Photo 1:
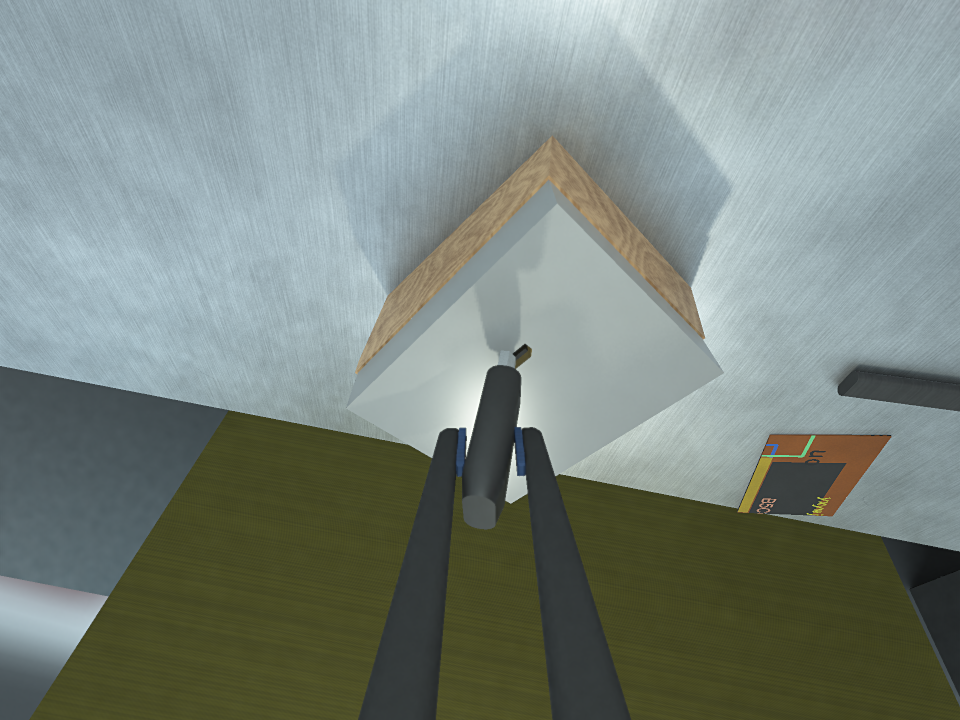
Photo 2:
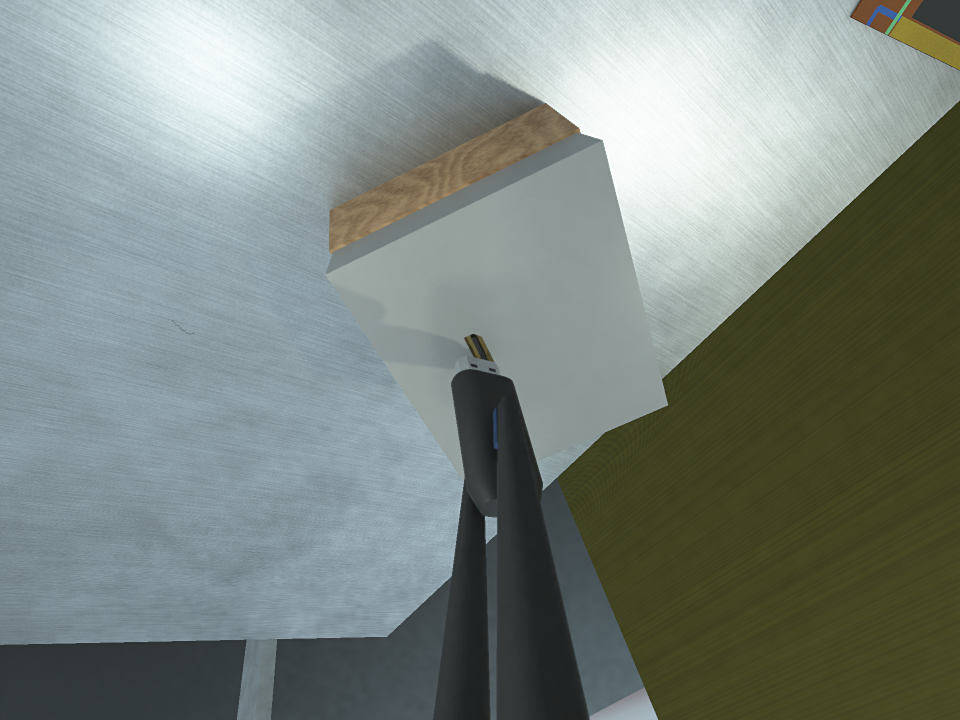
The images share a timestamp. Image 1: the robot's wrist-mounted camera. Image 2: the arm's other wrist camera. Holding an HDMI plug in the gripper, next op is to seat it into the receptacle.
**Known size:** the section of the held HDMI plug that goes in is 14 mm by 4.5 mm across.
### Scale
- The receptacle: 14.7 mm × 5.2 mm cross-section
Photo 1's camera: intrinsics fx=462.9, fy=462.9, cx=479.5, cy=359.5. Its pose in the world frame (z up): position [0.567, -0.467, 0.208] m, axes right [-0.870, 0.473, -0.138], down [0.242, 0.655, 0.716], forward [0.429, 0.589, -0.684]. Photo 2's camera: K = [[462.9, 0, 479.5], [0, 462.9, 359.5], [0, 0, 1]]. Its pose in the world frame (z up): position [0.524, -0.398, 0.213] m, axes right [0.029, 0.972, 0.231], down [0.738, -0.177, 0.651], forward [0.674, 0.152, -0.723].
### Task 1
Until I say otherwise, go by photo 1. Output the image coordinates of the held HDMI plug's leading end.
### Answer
[508, 367]
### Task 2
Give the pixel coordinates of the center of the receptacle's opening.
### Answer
[514, 361]
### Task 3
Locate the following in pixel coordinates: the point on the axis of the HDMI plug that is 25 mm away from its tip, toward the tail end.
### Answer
[495, 429]
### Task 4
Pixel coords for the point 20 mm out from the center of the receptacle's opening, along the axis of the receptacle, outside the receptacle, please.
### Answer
[517, 404]
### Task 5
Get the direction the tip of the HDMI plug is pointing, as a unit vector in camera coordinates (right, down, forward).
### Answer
[0.18, -0.66, 0.73]
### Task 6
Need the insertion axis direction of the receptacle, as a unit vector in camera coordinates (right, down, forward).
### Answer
[0.01, -0.62, 0.79]
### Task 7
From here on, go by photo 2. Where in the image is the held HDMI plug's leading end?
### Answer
[478, 363]
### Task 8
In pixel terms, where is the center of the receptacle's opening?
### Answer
[480, 352]
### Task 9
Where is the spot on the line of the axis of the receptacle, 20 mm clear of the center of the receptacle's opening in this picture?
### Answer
[492, 388]
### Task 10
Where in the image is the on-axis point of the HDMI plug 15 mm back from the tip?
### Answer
[485, 398]
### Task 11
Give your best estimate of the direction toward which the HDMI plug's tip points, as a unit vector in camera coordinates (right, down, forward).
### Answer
[-0.15, -0.66, 0.73]
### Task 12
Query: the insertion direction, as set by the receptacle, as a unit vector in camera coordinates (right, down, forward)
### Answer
[-0.16, -0.52, 0.84]
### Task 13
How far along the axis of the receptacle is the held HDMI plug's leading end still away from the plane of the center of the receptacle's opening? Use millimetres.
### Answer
3.8 mm
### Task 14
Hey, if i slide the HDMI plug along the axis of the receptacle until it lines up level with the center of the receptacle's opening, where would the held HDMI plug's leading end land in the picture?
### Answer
[476, 357]
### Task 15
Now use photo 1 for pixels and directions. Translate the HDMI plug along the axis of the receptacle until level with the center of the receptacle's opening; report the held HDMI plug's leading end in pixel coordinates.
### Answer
[507, 360]
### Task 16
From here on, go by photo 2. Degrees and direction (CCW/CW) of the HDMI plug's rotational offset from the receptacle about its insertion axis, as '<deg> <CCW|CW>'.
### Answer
44 CCW
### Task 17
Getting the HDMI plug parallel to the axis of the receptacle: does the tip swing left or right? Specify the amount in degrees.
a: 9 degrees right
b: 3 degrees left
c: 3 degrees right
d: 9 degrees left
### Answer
b
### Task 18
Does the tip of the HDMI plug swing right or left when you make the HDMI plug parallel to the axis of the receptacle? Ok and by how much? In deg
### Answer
3 degrees left
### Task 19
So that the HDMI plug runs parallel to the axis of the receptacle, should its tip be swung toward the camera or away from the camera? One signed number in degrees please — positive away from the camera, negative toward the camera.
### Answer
10
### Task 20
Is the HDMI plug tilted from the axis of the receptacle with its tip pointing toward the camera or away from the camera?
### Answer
toward
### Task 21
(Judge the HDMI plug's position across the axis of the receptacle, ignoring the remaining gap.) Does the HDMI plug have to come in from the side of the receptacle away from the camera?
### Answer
Yes
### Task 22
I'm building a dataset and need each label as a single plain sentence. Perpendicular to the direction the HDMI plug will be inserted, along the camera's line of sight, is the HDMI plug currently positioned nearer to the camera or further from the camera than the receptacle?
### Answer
It is positioned further from the camera.
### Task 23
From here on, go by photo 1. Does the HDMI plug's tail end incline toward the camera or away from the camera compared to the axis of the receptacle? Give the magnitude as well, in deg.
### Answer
3 degrees away
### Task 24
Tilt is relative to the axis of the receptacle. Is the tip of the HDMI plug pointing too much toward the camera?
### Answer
Yes
